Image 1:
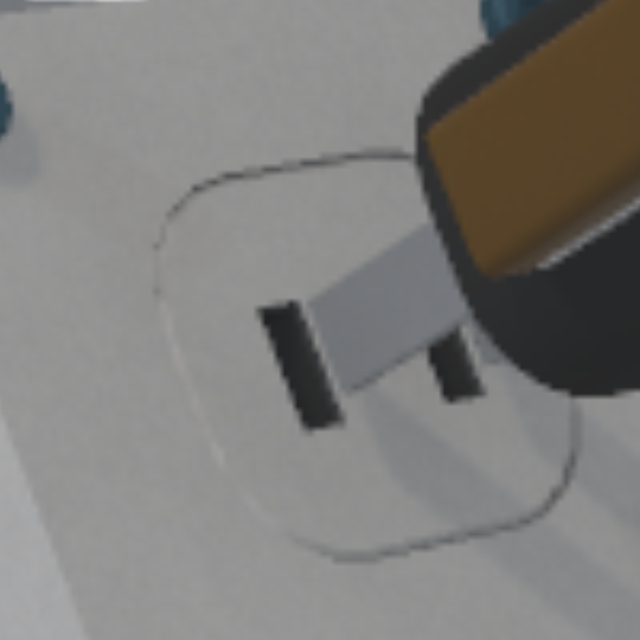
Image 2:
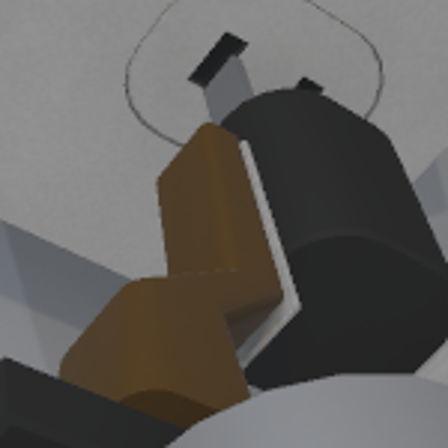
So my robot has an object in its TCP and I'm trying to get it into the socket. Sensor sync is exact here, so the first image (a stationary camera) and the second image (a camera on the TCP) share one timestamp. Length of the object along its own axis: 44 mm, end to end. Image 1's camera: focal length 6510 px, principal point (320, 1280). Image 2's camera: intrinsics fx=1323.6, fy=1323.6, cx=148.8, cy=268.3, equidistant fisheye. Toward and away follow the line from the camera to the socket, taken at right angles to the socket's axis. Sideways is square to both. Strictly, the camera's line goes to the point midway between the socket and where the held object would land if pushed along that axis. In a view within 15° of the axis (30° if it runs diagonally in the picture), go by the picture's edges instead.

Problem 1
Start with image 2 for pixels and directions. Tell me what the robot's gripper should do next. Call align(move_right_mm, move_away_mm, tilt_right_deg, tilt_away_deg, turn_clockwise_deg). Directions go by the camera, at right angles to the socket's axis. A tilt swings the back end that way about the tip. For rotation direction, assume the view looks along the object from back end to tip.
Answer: align(0.0, -0.1, 0, 0, 0)
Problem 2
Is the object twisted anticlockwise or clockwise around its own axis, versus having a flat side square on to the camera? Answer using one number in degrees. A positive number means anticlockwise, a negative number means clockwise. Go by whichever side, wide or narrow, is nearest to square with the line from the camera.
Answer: 36
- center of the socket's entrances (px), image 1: (372, 352)
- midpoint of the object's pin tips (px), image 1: (400, 335)
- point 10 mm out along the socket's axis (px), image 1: (469, 291)
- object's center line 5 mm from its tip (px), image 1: (448, 304)
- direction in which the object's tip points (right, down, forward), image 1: [-0.60, 0.28, 0.75]
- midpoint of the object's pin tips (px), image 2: (261, 96)
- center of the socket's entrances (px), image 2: (256, 83)
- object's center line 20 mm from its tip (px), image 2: (293, 189)
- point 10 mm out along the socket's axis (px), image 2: (272, 127)
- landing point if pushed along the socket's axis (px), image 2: (257, 84)
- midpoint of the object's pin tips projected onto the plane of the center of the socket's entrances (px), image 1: (373, 352)
